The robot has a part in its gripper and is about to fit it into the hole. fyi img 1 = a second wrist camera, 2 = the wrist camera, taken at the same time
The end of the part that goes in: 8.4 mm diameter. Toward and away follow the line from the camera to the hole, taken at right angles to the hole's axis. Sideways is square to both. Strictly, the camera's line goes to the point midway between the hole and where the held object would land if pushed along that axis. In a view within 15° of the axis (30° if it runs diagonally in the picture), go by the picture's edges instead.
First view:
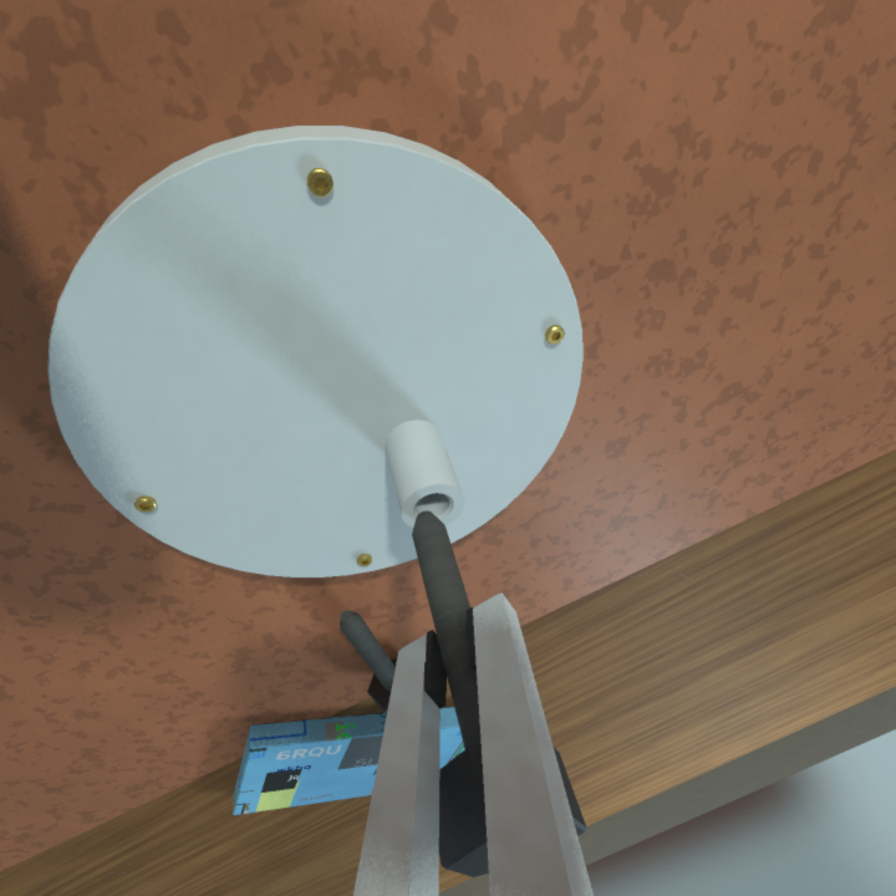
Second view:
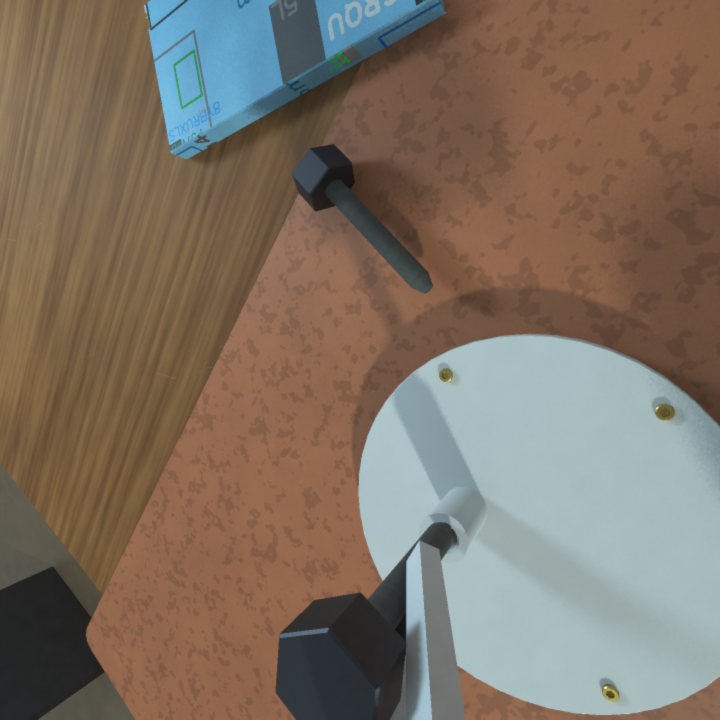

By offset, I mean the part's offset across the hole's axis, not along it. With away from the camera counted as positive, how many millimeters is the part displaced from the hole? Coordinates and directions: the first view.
1.9 mm

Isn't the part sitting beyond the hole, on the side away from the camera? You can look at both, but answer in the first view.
Yes

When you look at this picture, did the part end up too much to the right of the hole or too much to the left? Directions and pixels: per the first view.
left
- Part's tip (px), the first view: (424,516)
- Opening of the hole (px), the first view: (433,508)
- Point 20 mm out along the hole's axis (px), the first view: (453,573)
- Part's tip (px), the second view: (445,529)
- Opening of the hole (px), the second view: (443,538)
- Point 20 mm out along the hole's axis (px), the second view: (420,569)
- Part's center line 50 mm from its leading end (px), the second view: (374,622)
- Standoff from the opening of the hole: 0.2 mm
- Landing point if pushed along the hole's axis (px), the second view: (445,528)
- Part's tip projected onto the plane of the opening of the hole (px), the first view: (424,516)
